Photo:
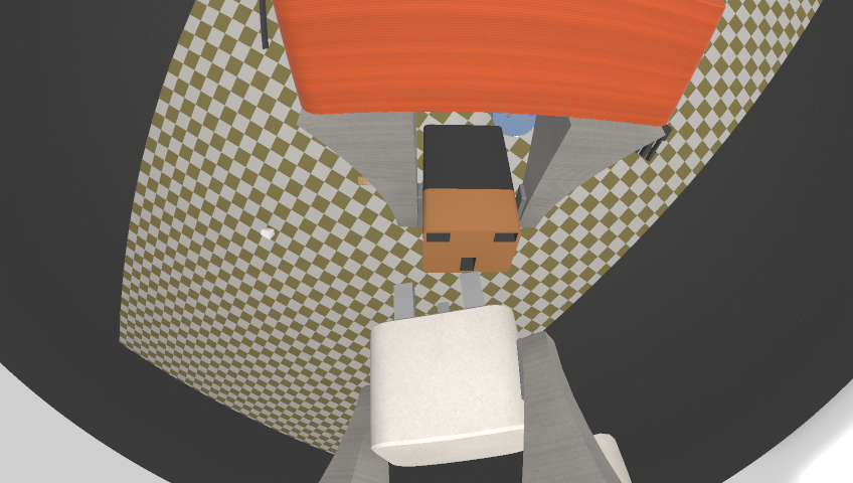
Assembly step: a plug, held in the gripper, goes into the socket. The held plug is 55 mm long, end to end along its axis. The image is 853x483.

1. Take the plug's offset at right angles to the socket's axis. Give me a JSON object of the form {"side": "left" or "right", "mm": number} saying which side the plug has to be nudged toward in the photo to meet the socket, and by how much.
{"side": "right", "mm": 11}

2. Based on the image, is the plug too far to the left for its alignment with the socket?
Yes

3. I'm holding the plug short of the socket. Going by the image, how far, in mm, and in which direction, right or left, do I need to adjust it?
11 mm, right

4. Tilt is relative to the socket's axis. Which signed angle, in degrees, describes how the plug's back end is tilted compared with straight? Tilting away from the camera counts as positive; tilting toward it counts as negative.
-8.9°

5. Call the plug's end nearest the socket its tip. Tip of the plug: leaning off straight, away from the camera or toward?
Away

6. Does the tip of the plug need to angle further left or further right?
Further right

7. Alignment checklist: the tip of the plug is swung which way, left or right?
left

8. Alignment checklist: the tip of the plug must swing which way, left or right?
right

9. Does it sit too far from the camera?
Yes.

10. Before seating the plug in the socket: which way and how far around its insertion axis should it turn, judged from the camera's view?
clockwise 10.1°
